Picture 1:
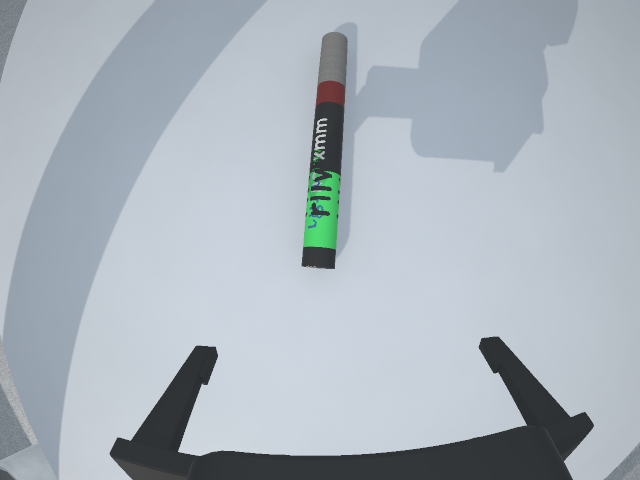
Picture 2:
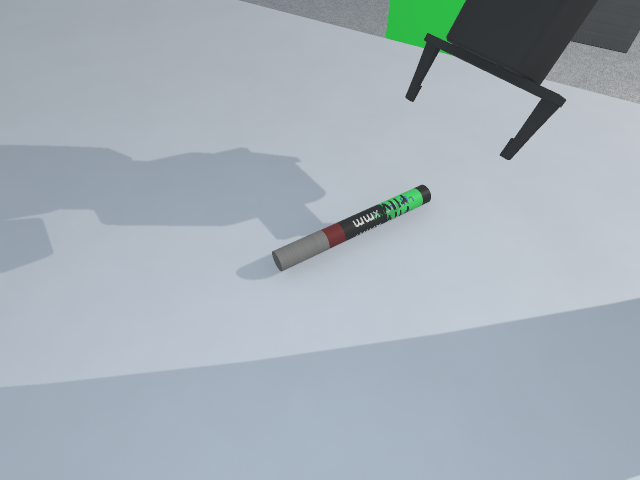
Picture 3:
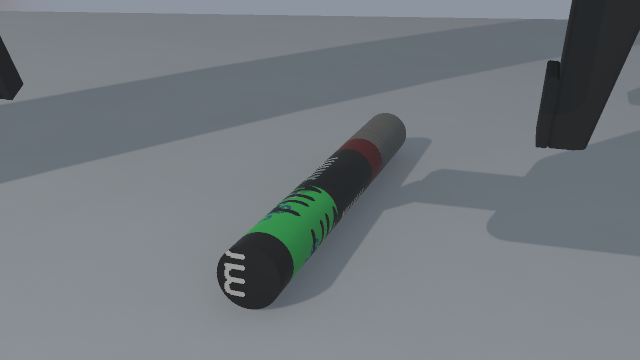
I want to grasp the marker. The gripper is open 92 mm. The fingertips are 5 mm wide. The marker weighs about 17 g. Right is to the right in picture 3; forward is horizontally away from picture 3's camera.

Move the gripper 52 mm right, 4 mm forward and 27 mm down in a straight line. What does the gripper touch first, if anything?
Nothing
